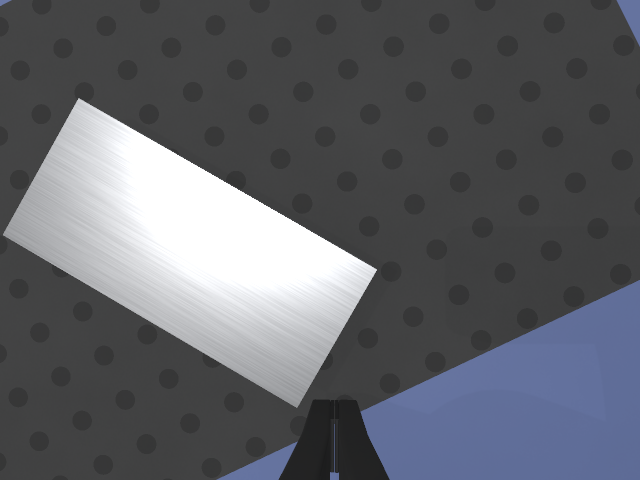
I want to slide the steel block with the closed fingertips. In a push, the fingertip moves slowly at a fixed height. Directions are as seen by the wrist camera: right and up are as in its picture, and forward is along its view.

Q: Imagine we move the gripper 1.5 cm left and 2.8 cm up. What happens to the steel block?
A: It slides along with almost no turn.
